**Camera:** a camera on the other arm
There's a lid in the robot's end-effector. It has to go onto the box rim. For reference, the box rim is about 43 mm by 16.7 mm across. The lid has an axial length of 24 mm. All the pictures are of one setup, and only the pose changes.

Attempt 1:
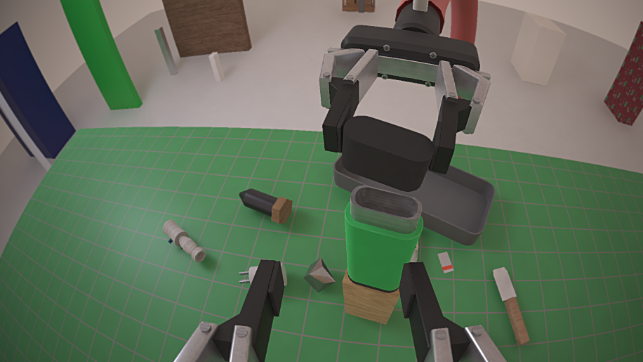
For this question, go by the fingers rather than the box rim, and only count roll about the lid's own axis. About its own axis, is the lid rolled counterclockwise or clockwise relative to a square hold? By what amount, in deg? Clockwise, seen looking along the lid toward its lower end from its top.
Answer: clockwise, 6.9°

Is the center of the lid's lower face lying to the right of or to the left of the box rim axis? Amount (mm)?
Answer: left, 5 mm

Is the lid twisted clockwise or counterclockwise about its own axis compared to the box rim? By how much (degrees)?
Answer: clockwise, 4.2°

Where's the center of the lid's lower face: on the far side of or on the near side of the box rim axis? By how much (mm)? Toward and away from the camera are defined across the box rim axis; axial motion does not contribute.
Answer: far side, 9 mm

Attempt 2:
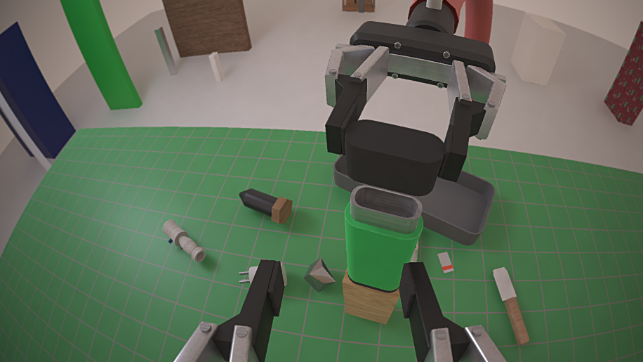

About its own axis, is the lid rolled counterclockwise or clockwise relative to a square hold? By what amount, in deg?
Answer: 0.0°

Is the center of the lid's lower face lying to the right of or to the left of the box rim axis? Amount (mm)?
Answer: 0 mm

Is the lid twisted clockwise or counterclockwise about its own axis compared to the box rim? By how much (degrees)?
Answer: 0.0°

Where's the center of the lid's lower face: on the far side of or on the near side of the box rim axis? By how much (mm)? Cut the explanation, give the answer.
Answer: 0 mm

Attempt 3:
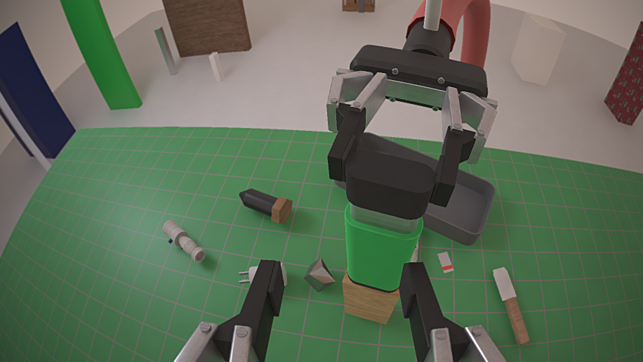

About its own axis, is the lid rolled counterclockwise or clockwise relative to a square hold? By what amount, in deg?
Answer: 0.0°

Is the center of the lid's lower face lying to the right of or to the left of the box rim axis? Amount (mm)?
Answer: 0 mm

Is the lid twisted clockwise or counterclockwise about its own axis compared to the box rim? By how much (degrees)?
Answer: 0.0°

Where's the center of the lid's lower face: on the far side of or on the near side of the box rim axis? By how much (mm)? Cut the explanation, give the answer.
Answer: near side, 1 mm

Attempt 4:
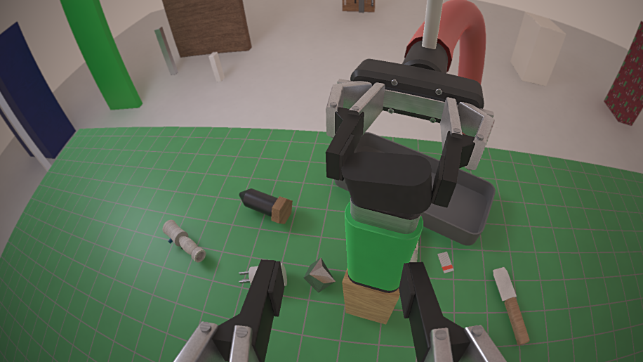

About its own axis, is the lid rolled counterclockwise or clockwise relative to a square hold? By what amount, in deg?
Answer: counterclockwise, 0.3°

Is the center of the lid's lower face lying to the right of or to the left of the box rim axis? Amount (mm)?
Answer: right, 2 mm

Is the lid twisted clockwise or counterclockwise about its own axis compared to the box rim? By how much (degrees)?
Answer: clockwise, 0.4°

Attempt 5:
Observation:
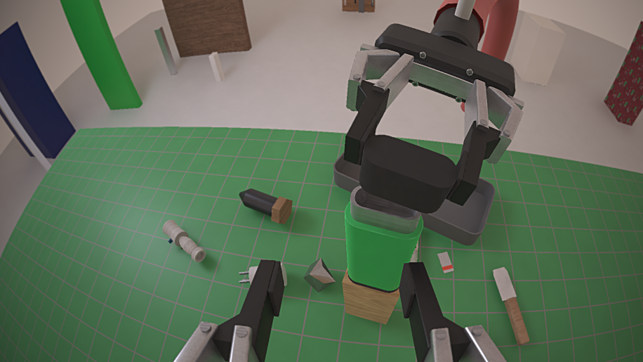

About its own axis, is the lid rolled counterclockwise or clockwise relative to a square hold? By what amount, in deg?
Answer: counterclockwise, 1.9°

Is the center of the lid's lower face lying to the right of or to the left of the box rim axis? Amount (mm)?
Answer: right, 7 mm

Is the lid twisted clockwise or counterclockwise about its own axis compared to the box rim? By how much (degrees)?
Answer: clockwise, 3.1°

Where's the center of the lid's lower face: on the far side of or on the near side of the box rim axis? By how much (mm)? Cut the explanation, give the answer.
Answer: near side, 1 mm

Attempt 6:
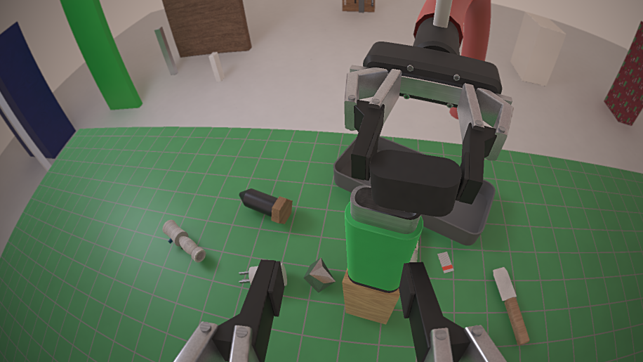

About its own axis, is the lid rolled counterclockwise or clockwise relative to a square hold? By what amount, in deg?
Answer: clockwise, 1.0°

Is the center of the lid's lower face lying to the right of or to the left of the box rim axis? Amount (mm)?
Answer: right, 15 mm

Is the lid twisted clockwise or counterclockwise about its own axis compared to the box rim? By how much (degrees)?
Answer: counterclockwise, 0.5°
